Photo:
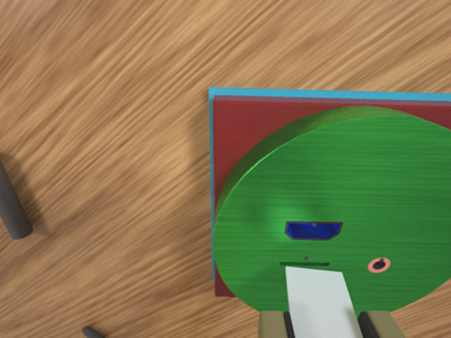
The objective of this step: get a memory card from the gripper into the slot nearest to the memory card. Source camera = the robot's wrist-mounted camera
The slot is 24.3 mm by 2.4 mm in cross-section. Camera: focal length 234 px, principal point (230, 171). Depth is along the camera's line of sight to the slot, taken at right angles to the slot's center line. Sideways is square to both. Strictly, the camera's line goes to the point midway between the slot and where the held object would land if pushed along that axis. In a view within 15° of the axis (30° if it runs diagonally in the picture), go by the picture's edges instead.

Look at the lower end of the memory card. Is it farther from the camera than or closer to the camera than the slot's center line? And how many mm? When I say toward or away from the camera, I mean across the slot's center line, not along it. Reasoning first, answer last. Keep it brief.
Leading end at (313, 270), slot at (304, 263)
Gap along the axis ≈ 8.4 mm
Pushed straight in, it lands at (307, 255)
Its miss has a component of 7.2 px closer to the camera
Scale that way ≈ 1.44 px/mm
Offset = 7.2 / 1.44 = 5.0 mm
=> Closer, 5.0 mm
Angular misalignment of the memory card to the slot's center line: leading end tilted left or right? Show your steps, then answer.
Leading end at (313, 270)
20 mm back along its center line: (322, 316)
If it were straight, that would be at (329, 315)
The difference has a component of 7.3 px left
At about 2.75 px/mm, that's 7.3 / 2.75 = 2.7 mm
Its tail end leans asin(2.7 / 20) = 8° that way, so its leading end points right
=> Right
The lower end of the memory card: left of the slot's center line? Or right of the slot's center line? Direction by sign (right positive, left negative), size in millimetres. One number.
2.7
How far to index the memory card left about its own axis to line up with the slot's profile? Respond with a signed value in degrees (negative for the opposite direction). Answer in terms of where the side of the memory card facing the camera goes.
-1
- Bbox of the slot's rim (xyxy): [279, 261, 329, 266]
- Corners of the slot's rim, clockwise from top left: (280, 261), (329, 262), (328, 266), (279, 265)
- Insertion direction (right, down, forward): [0.00, -0.46, 0.89]
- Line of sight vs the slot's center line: 51 degrees
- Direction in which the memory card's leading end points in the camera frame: [0.13, -0.50, 0.86]
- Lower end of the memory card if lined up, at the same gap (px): (309, 279)
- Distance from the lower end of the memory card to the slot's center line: 5.6 mm
